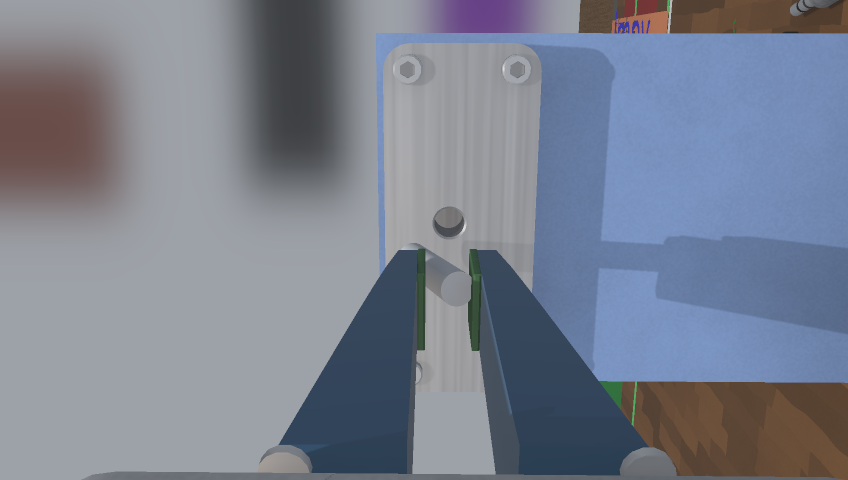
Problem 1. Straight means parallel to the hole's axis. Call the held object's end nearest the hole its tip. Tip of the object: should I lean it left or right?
Right.
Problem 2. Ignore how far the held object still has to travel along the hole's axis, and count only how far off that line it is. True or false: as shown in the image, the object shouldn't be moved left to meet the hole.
True
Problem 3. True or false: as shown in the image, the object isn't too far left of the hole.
False
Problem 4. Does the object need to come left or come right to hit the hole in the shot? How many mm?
Right, 8 mm
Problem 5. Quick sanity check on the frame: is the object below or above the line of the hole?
Below
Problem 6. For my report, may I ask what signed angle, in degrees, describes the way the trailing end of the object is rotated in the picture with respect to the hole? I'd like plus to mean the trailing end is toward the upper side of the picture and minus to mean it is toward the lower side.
+5°
